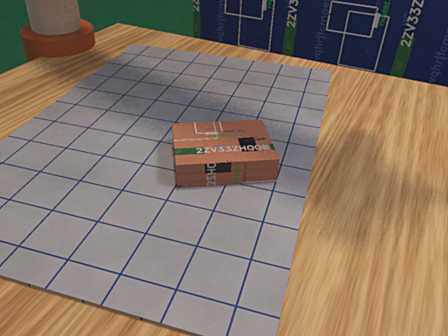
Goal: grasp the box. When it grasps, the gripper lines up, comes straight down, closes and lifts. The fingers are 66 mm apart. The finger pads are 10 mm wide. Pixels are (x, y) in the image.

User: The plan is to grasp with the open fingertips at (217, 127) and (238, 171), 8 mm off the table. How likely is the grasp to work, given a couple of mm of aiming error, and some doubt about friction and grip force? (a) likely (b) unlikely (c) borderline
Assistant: b
